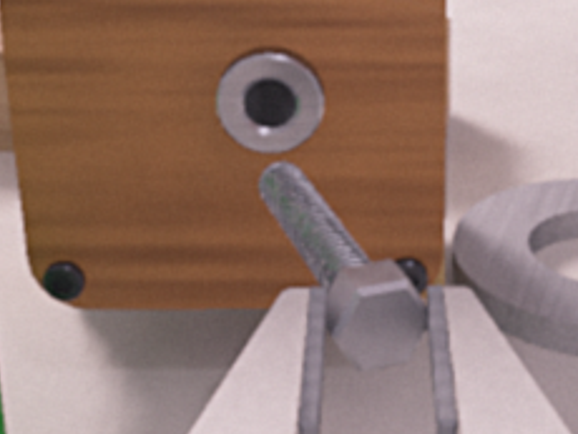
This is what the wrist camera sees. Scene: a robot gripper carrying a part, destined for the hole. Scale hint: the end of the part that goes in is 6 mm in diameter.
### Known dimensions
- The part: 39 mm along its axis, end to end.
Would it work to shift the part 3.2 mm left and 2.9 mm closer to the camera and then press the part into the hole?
Not yet. Swing the part's back end 18° left and 6° farther from the camera, pivoting on its tip. Then make that move, and push it straight in.
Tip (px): x=280, y=182
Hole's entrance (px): x=269, y=105
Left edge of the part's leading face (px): x=258, y=181
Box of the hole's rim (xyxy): [242, 80, 296, 130]
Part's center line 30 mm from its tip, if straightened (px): x=261, y=306
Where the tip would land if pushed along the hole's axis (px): x=288, y=128
